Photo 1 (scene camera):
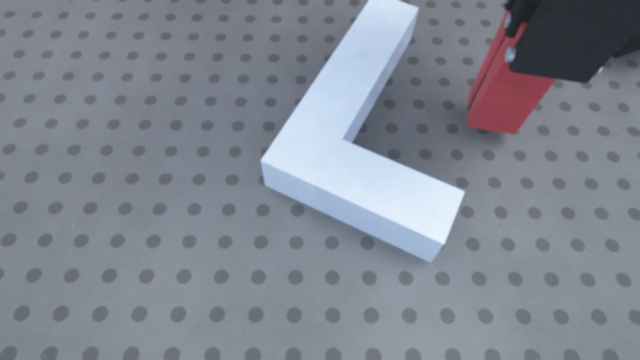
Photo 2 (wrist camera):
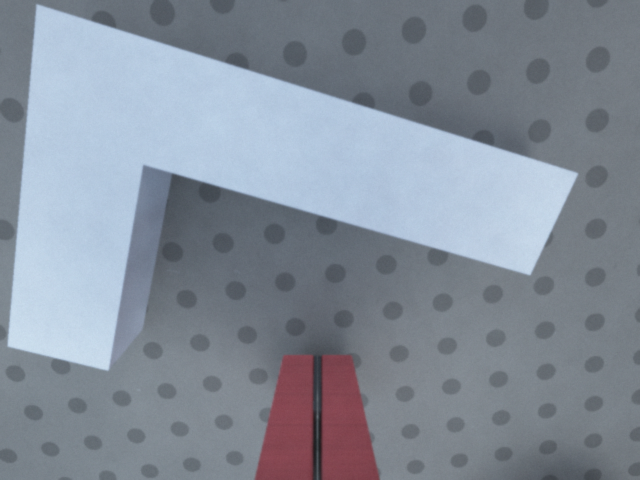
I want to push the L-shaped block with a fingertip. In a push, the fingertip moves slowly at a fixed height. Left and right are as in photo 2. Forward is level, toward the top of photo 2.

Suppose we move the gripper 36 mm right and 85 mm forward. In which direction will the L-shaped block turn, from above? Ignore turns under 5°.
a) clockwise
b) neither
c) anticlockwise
c
